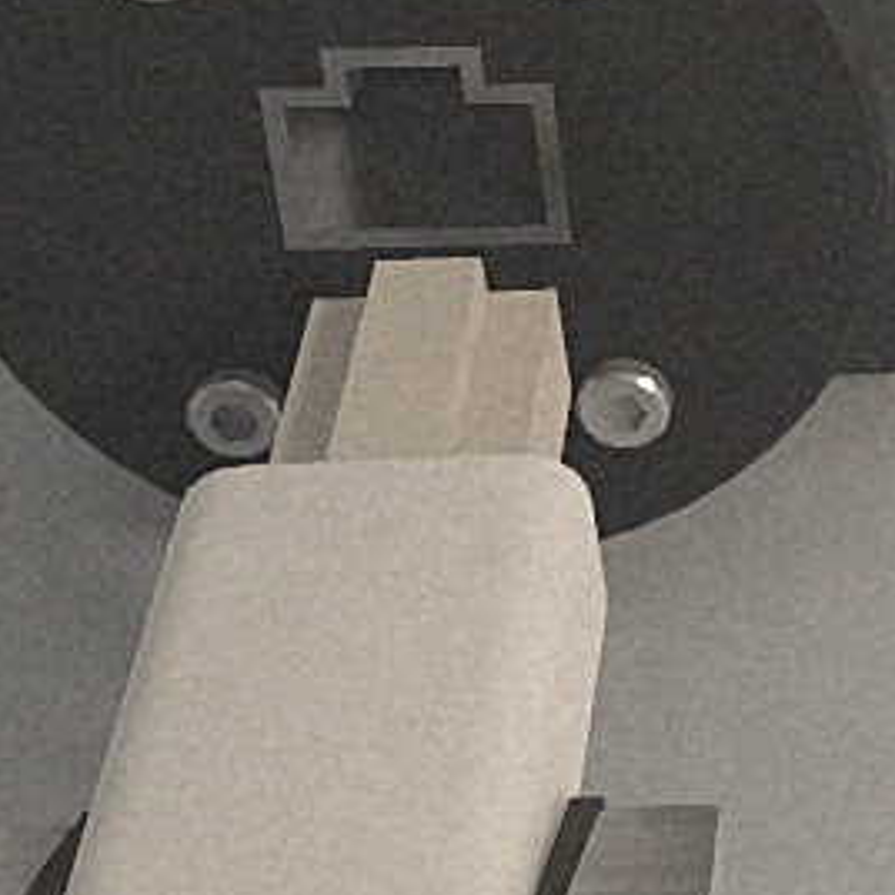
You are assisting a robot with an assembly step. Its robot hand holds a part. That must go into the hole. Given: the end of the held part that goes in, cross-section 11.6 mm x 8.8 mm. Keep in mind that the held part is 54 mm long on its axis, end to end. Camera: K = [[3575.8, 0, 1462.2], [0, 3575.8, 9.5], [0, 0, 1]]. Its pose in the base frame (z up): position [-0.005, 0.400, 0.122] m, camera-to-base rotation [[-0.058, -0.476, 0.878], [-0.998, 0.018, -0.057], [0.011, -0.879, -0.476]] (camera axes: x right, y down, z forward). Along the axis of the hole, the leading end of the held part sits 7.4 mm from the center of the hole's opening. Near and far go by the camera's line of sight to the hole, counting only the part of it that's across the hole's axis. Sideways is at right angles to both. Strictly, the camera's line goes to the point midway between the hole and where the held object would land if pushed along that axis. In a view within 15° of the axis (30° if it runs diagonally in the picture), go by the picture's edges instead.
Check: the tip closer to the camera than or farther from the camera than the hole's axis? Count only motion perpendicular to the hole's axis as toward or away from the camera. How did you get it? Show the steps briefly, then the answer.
Tip at [445, 343], hole at [417, 166]
Gap along the axis ≈ 7.4 mm
Pushed straight in, it lands at [472, 263]
Its miss has a component of 74.7 px farther from the camera
Scale that way ≈ 16.53 px/mm
Offset = 74.7 / 16.53 = 4.5 mm
So: farther

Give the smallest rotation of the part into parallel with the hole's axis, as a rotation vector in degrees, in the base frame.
[0, 6, -2]

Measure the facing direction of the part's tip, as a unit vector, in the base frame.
[0.99, 0.04, 0.10]

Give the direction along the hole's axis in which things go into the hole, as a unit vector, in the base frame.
[1.00, 0.00, 0.00]

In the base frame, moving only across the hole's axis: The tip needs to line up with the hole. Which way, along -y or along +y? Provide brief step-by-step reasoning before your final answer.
Move right ≈ -4.2 mm, along [0.00, -0.92, -0.40]
Move farther from the camera ≈ -4.5 mm, along [0.00, 0.40, -0.92]
y: -4.2 × -0.92 + -4.5 × 0.4 = 2.1 mm
So: +y

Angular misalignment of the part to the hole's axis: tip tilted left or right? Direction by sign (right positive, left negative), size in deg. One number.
-4

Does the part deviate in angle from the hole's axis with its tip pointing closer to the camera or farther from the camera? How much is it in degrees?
4 degrees closer

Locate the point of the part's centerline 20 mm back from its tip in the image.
[382, 626]

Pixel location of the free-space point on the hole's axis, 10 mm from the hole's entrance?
[376, 273]

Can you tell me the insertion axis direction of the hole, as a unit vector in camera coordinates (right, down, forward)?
[-0.06, -0.48, 0.88]

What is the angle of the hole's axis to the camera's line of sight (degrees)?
33

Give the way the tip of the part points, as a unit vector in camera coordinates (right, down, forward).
[-0.09, -0.56, 0.82]

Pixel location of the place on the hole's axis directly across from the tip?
[387, 245]
